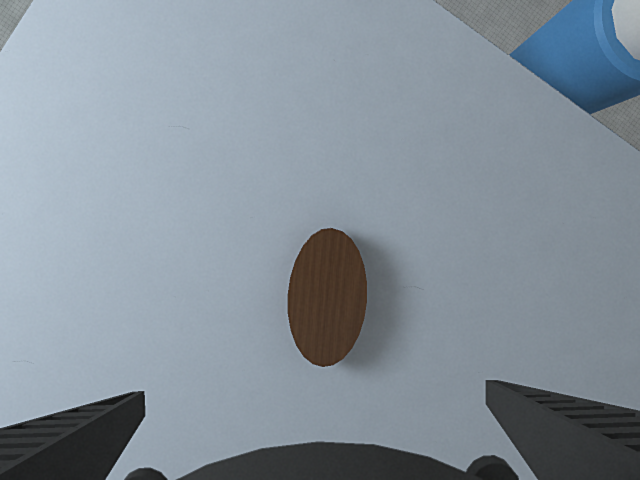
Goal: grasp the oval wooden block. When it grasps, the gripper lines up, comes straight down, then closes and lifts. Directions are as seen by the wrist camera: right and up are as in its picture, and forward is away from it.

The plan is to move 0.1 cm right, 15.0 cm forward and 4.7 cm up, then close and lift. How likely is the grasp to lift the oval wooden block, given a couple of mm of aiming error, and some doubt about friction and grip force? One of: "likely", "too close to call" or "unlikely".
too close to call
